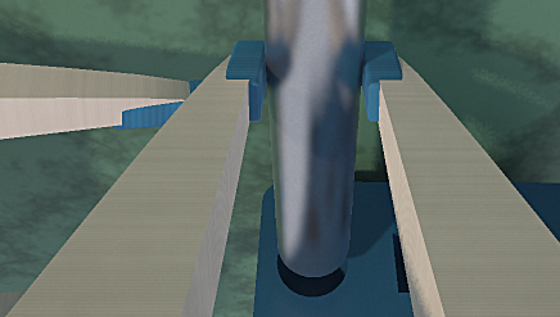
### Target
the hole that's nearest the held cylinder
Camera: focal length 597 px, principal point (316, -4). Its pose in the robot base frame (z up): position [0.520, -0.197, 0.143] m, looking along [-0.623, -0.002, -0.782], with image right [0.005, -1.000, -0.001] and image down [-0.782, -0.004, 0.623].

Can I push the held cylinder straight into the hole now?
Yes. It's lined up and straight, so guide it straight in.

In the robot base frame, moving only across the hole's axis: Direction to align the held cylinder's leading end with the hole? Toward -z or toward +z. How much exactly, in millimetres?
0.0 mm

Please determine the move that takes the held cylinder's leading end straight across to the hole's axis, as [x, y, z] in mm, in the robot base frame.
[0.0, 0.3, 0.0]

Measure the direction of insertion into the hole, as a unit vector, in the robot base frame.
[-1.00, 0.00, 0.00]
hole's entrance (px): (312, 261)
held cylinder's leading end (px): (313, 242)
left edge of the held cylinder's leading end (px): (277, 241)
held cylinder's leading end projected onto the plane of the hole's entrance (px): (313, 261)
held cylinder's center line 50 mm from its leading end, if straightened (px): (313, 141)
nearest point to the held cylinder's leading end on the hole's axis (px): (312, 242)
